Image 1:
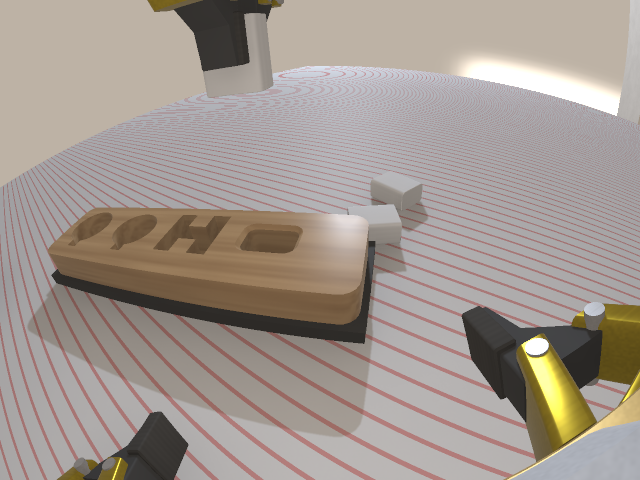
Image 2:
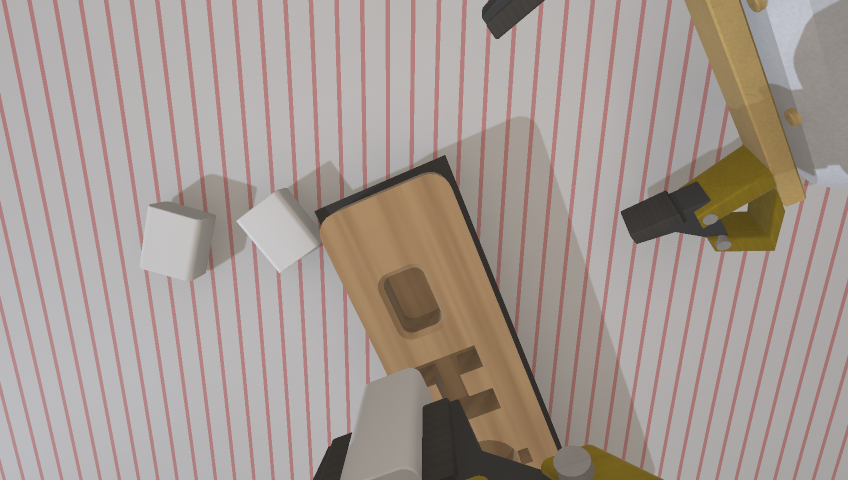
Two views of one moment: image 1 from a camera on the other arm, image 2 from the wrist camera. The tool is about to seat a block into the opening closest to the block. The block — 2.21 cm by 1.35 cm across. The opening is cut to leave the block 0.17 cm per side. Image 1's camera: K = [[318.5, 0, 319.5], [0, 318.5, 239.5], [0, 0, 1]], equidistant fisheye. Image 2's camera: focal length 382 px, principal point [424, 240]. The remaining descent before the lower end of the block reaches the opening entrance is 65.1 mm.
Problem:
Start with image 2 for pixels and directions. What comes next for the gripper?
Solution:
It's lined up and straight, so slide it straight in.
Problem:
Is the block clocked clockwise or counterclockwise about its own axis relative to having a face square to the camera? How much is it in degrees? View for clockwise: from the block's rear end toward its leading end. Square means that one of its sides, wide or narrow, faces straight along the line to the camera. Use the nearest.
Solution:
Counterclockwise, 26°
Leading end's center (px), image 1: [240, 91]
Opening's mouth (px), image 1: [268, 237]
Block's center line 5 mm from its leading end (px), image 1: [238, 77]
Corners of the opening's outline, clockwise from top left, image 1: [249, 225], [300, 228], [290, 251], [236, 246]
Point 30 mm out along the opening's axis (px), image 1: [257, 176]
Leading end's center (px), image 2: [408, 415]
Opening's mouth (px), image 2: [412, 302]
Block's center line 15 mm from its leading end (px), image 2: [404, 470]
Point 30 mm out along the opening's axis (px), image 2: [409, 339]
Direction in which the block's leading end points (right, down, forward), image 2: [0.00, -0.22, 0.98]
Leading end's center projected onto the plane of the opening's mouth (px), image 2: [415, 303]
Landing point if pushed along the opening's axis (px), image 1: [266, 238]
